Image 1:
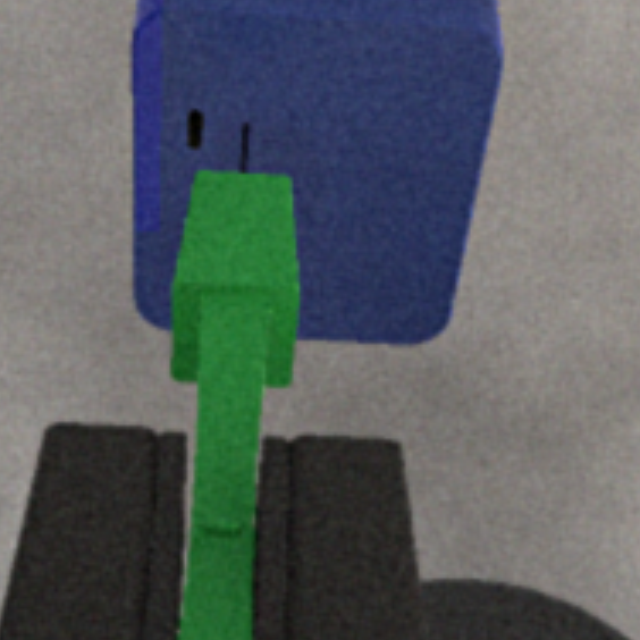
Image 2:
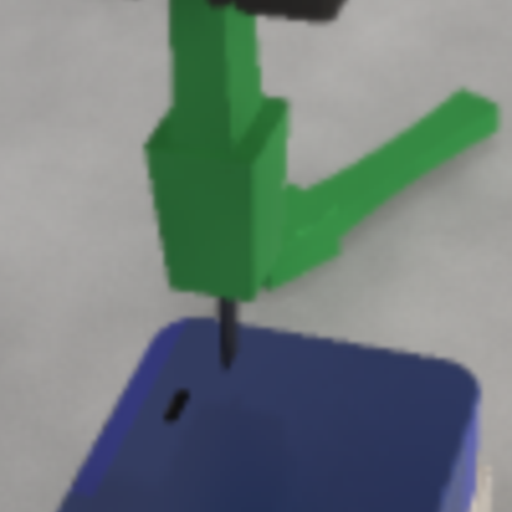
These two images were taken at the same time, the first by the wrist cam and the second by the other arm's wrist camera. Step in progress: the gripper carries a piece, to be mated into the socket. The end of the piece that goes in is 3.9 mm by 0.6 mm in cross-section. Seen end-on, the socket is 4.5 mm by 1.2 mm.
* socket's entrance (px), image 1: (195,129)
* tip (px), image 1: (245,138)
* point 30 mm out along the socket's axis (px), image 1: (176,372)
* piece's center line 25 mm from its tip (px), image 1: (233,332)
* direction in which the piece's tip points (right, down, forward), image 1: [0.02, -0.74, 0.68]
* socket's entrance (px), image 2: (176,405)
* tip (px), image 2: (230,359)
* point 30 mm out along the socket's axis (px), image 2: (151,141)
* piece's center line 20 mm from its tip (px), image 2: (221,178)
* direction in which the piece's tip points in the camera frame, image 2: [0.02, 0.79, 0.61]
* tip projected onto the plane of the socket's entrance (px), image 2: (233,393)
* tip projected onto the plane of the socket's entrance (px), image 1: (246,107)
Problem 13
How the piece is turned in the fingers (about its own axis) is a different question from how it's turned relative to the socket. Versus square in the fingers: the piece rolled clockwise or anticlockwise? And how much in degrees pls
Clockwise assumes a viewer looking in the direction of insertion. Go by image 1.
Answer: 0 degrees
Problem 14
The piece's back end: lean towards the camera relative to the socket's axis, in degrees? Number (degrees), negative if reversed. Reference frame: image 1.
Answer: 3
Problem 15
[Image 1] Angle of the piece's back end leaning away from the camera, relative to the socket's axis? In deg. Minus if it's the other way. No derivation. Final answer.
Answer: -3
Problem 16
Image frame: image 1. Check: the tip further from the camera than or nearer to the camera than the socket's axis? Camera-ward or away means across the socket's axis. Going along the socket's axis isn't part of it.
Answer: nearer
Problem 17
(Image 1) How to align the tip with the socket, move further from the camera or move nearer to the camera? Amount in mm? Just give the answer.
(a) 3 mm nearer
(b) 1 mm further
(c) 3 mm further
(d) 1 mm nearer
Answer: c
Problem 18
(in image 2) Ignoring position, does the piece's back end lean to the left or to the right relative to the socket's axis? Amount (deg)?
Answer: 1 degree right
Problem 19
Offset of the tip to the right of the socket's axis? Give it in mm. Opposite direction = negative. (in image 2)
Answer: 5
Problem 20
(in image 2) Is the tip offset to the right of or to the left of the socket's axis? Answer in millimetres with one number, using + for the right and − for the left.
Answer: 5
